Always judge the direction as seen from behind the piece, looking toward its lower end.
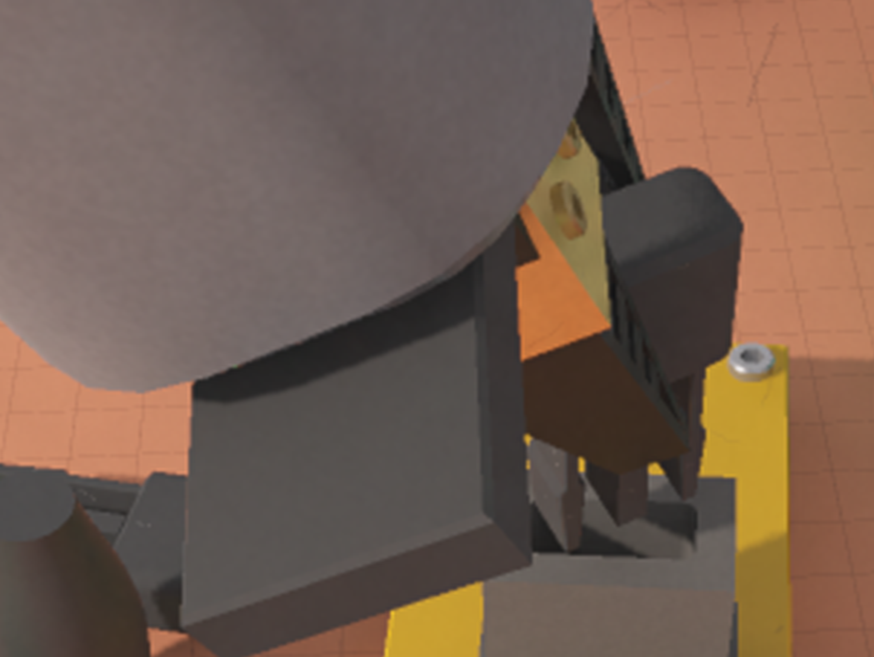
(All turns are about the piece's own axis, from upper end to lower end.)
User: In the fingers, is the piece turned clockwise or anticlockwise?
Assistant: anticlockwise
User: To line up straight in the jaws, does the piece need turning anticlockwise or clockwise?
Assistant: clockwise
